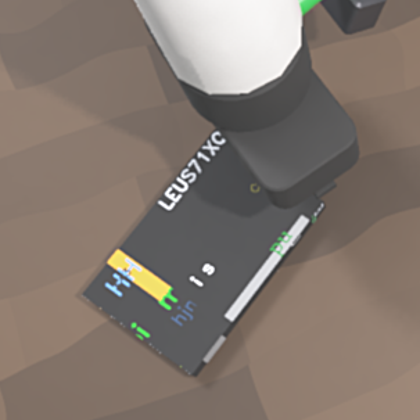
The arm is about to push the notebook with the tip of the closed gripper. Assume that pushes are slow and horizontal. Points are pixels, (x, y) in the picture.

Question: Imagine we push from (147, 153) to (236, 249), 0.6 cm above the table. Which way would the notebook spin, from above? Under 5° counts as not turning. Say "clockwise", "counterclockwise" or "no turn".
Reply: clockwise
